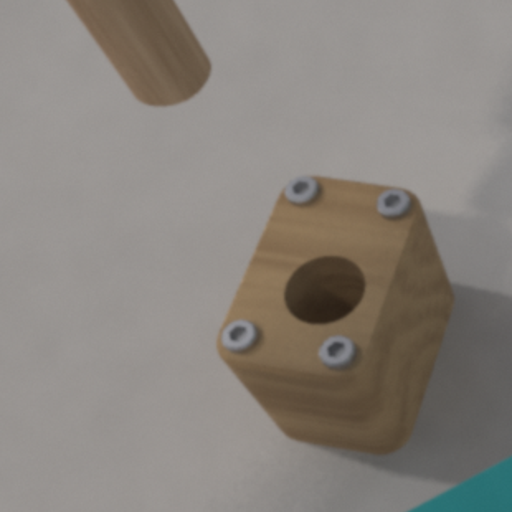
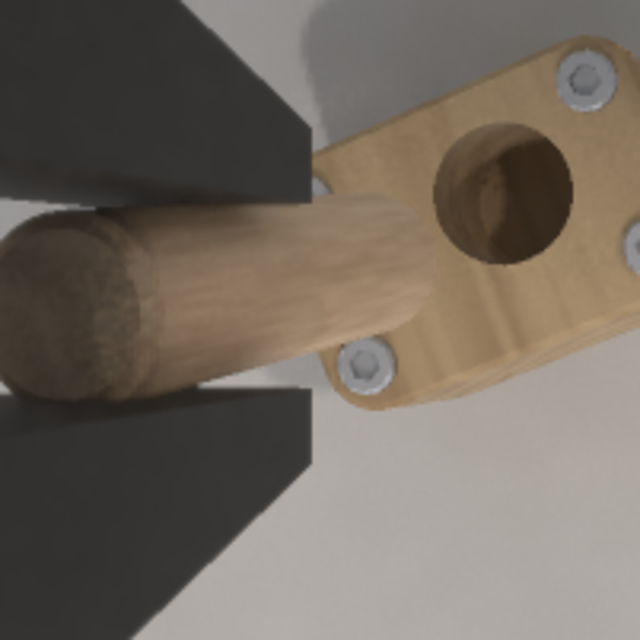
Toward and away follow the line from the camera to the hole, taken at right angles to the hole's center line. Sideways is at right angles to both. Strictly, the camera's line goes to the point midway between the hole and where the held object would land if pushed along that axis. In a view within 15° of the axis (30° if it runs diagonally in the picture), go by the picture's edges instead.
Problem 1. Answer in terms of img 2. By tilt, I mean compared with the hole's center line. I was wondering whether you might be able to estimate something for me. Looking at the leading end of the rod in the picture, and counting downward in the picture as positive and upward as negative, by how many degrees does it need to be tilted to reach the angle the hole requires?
+4°
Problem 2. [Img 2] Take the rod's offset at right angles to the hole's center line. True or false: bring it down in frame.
False
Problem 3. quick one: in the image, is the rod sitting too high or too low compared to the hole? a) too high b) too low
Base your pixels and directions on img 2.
b
